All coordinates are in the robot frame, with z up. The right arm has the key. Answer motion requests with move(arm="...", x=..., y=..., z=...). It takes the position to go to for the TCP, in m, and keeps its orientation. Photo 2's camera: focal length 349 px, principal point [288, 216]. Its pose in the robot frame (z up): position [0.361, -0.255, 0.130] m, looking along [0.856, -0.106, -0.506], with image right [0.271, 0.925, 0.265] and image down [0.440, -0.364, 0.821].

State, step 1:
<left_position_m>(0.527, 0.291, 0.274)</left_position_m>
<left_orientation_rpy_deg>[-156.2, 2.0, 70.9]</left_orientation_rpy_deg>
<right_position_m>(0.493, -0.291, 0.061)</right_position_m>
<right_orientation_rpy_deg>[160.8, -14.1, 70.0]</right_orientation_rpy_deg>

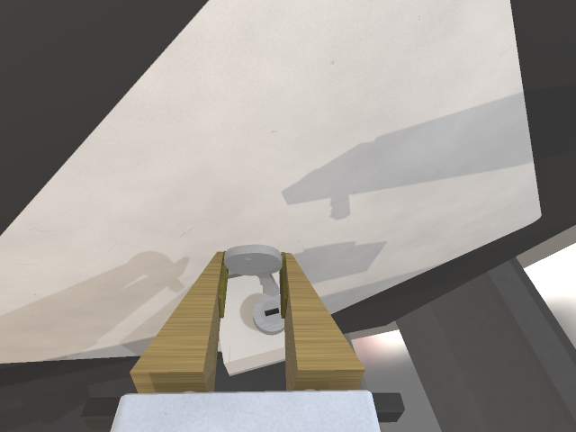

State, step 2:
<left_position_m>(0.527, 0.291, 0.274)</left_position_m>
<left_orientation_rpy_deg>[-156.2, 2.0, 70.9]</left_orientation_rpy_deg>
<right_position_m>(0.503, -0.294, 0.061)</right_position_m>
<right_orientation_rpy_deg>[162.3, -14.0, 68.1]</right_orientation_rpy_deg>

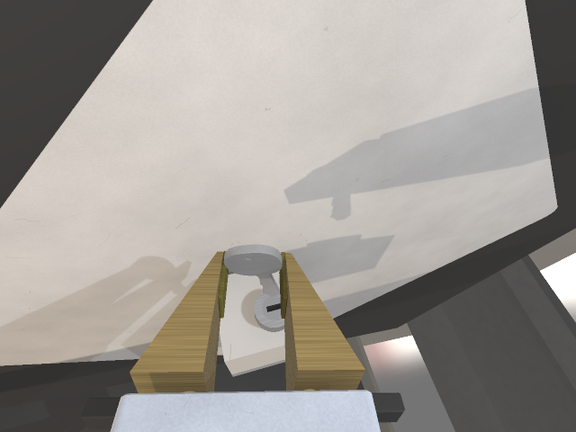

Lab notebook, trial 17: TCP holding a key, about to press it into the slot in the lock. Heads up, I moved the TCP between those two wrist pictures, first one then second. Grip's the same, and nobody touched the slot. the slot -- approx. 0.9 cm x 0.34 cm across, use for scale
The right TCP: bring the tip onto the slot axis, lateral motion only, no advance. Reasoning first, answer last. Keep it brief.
Now at (0.503, -0.294, 0.061)
Move by (0.000, 0.001, 0.000)
x: 0.503 + 0.000 = 0.503
y: -0.294 + 0.001 = -0.293
z: 0.061 + 0.000 = 0.061
So: move(arm="right", x=0.503, y=-0.293, z=0.061)

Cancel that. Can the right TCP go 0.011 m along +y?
move(arm="right", x=0.503, y=-0.283, z=0.061)
